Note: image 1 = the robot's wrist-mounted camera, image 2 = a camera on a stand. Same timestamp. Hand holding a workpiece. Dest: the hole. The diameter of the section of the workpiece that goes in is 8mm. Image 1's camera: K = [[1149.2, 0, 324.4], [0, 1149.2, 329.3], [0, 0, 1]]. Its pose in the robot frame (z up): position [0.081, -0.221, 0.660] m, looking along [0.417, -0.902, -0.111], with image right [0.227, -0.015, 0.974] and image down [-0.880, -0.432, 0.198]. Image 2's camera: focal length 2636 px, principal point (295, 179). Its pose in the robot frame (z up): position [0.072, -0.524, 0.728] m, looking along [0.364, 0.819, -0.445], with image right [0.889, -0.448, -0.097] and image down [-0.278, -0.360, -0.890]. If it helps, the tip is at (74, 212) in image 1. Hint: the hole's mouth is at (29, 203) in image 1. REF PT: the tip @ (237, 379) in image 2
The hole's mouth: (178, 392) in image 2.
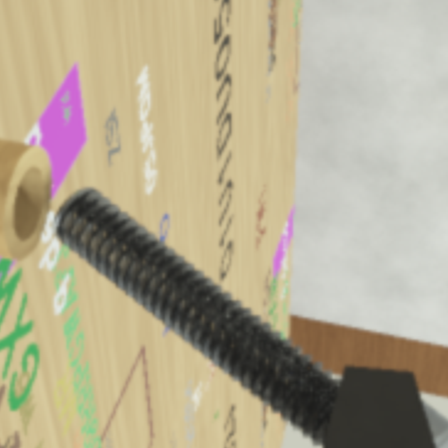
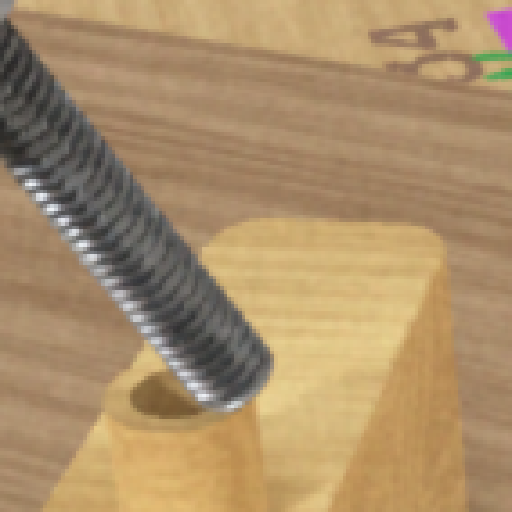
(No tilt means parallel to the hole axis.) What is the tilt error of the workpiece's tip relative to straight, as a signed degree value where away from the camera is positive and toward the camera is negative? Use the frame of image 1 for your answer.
+13°

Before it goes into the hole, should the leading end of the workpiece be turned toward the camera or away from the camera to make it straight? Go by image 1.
toward

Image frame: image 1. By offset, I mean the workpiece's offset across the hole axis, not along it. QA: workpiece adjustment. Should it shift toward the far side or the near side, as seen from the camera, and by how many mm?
Near side, 6.8 mm

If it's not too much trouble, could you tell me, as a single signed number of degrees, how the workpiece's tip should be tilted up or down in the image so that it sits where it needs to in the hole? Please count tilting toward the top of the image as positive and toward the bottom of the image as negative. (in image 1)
-24°
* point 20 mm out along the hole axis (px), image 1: (194, 236)
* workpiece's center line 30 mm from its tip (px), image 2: (51, 150)
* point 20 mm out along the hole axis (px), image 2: (151, 193)
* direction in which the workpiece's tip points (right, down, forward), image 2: [0.48, 0.66, 0.58]
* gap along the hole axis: 3.1 mm
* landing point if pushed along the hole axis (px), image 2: (241, 410)
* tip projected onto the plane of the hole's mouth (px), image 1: (50, 207)

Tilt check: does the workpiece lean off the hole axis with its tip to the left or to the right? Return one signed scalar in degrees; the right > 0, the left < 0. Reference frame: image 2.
+25

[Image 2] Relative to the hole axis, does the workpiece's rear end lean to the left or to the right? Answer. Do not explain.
left
